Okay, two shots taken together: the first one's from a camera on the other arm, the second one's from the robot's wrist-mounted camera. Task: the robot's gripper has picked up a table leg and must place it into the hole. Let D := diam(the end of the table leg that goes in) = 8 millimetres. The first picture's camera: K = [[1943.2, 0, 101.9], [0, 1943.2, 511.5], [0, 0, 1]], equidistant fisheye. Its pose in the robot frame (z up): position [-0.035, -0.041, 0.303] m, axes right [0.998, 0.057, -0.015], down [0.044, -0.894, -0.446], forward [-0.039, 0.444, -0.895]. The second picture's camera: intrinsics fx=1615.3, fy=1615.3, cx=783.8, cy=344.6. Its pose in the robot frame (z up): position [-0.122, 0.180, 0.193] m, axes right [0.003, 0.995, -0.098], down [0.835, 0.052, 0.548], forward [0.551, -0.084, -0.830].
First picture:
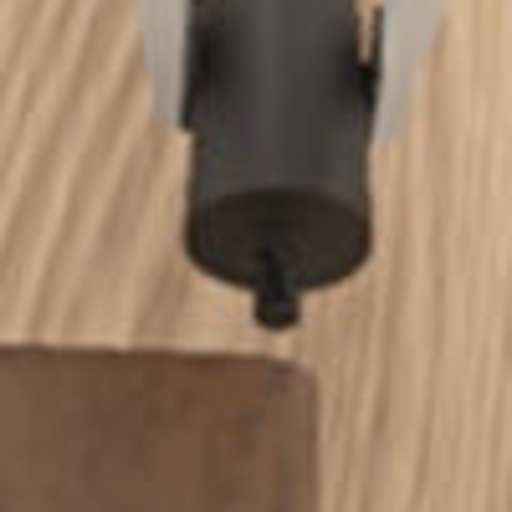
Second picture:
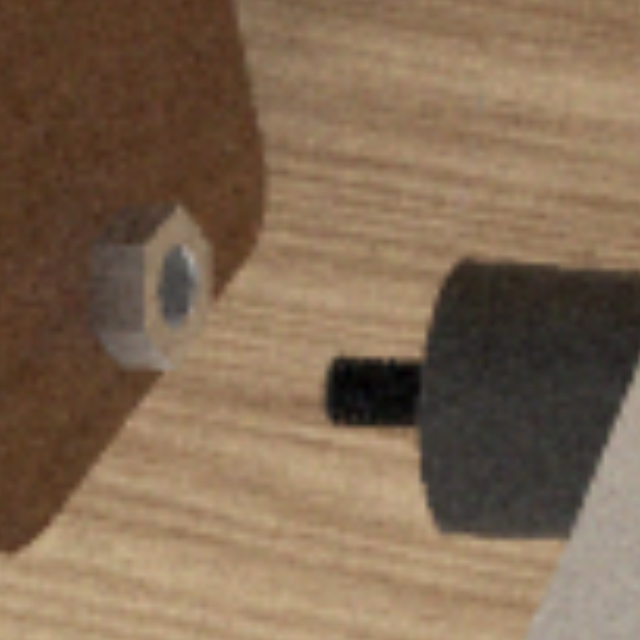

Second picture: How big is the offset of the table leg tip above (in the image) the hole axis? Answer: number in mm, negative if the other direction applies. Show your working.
Tip at (335, 390), hole at (178, 287)
Gap along the axis ≈ 18.3 mm
Pushed straight in, it lands at (173, 381)
Its miss has a component of 93.8 px down in the image
Scale that way ≈ 9.1 px/mm
Offset = 93.8 / 9.1 = 10.3 mm
=> -10.3
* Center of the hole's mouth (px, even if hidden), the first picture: (215, 441)
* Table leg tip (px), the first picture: (277, 319)
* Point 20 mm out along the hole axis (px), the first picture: (219, 327)
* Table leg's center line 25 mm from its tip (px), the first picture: (278, 186)
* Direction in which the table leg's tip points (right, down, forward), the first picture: [-0.06, 0.89, -0.44]
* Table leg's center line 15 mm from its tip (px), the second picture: (470, 397)
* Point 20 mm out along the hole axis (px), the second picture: (355, 296)
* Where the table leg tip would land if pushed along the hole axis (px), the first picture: (275, 425)
